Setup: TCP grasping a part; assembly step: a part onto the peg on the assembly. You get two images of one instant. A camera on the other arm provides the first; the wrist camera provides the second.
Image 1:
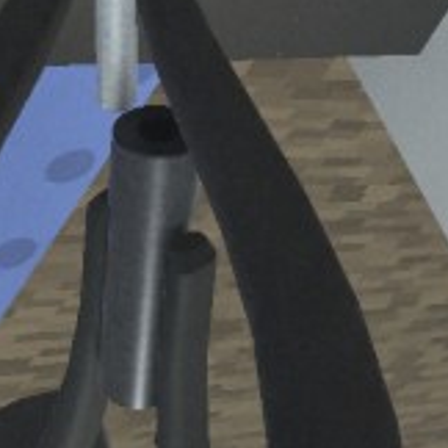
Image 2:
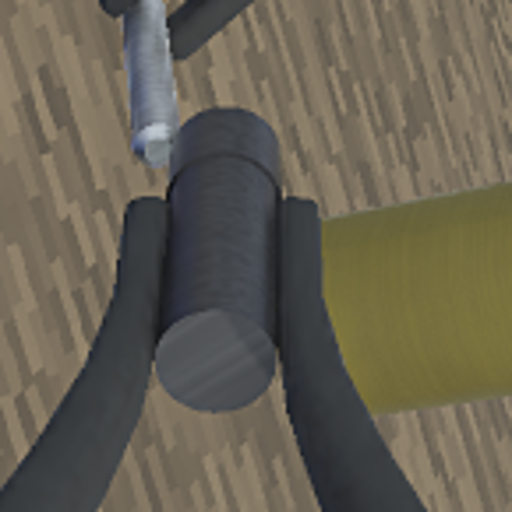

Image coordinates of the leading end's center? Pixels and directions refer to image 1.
(158, 129)
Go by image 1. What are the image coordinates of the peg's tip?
(117, 107)
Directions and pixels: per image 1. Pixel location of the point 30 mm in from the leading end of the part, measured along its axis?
(141, 326)
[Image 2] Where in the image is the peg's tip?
(158, 151)
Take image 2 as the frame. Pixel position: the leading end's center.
(226, 154)
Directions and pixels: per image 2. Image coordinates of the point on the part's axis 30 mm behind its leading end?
(218, 309)
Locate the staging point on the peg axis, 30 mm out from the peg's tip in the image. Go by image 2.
(176, 308)
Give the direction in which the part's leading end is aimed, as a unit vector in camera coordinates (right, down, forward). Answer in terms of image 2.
[-0.05, -0.39, 0.92]
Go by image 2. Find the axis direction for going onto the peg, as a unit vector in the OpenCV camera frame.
[-0.16, -0.40, 0.90]
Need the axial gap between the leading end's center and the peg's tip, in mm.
1 mm
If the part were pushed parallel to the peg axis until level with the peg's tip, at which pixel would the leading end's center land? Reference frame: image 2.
(225, 151)
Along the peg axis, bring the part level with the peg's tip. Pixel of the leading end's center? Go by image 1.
(157, 124)
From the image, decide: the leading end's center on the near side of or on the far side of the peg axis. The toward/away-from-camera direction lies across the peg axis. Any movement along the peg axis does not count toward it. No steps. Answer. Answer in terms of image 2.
Far side
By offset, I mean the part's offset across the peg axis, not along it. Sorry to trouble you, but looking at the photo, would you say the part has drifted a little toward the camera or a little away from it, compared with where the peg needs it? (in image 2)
away
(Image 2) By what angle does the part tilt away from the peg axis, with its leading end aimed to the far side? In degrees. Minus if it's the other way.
1
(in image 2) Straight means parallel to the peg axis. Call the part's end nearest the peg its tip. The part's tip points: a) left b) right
b
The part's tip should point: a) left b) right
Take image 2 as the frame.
a
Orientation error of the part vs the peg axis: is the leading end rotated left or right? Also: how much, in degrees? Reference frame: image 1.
Right, 5°
